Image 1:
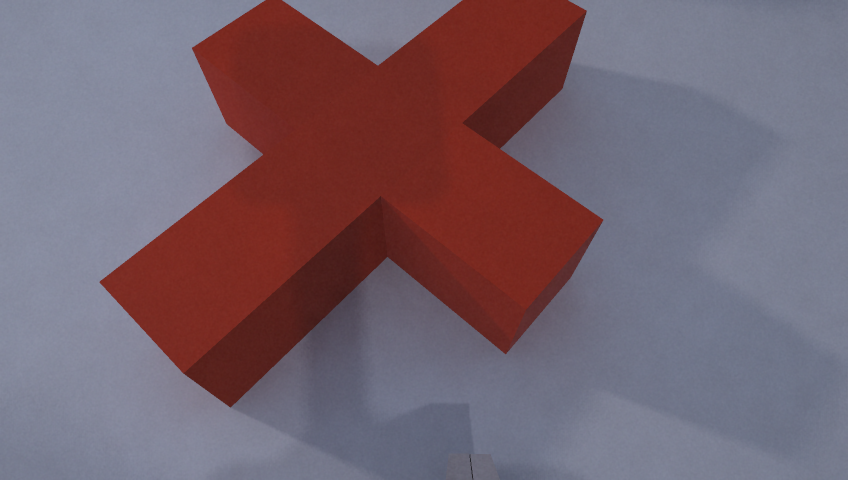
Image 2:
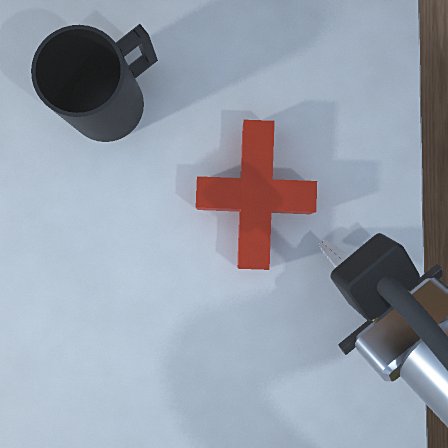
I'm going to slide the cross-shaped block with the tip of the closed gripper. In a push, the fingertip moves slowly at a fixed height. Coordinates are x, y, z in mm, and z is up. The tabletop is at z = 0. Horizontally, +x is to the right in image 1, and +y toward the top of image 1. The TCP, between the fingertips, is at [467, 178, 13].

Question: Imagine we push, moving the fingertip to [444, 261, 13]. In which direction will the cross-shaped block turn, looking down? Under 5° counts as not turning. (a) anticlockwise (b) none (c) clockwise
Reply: b

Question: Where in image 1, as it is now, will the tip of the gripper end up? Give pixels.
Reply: [374, 147]

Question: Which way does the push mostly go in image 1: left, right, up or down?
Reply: up

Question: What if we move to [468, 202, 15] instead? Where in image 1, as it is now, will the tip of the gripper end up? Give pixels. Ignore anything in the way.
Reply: [471, 349]

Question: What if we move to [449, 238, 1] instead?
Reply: [391, 239]
